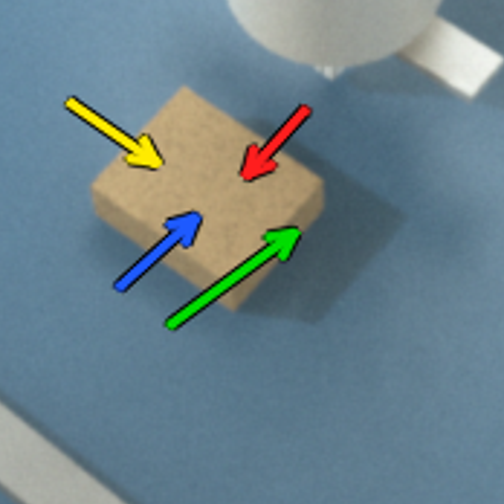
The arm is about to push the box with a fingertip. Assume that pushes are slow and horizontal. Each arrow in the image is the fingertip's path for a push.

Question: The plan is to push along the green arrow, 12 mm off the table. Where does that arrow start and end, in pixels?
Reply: From (171, 324) to (294, 232)

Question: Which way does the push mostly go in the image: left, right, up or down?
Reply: right

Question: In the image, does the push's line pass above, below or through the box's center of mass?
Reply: Below it

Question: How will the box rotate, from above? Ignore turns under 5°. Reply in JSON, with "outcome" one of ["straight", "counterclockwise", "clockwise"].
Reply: {"outcome": "counterclockwise"}
